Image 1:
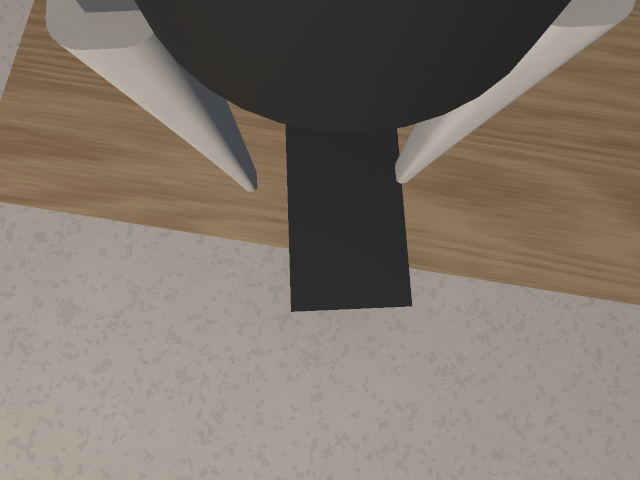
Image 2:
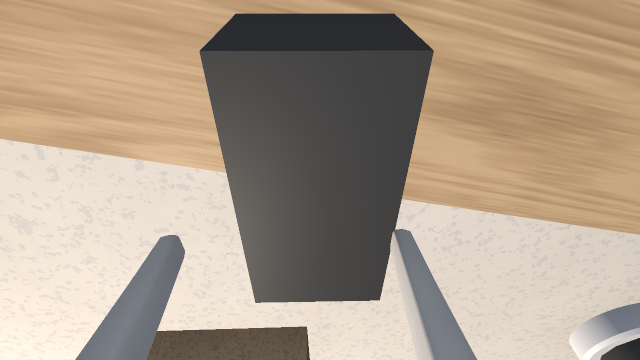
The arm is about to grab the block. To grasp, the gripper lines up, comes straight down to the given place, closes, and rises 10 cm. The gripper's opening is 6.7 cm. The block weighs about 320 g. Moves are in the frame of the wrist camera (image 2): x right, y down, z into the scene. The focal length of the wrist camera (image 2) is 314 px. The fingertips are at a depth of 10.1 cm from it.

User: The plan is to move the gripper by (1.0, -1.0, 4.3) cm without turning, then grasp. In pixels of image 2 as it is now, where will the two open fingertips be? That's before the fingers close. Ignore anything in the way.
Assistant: (244, 203) and (391, 199)

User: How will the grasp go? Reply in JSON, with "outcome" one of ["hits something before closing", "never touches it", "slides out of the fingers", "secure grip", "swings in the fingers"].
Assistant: {"outcome": "secure grip"}
